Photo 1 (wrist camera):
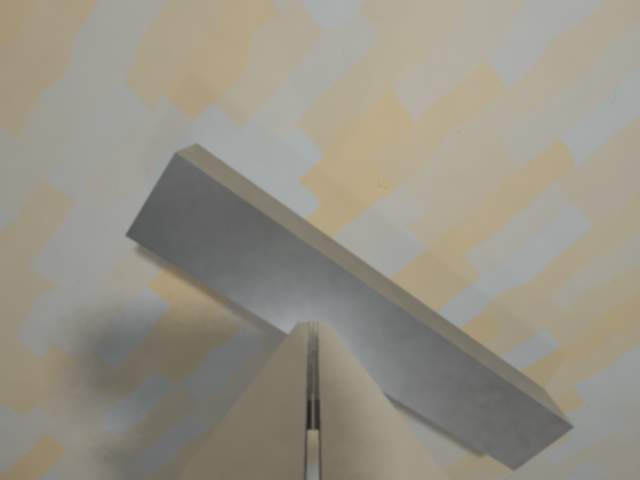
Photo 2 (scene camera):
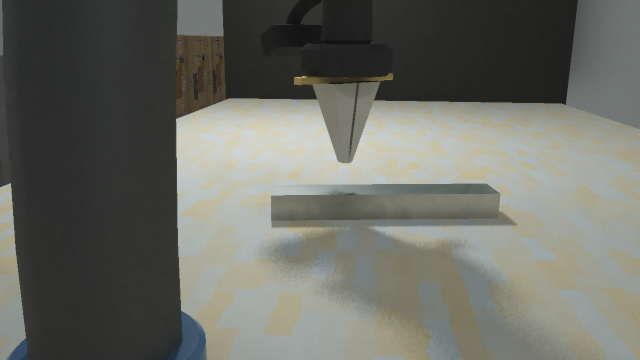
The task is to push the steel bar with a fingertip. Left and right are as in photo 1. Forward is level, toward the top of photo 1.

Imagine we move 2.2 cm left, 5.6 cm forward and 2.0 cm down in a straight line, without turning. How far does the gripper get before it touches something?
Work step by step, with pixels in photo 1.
Path of the gripper's tip: (313, 332) to (243, 149)
Height above the table: 4.9 cm to 2.9 cm
Nothing is in the way.
Answer: All the way
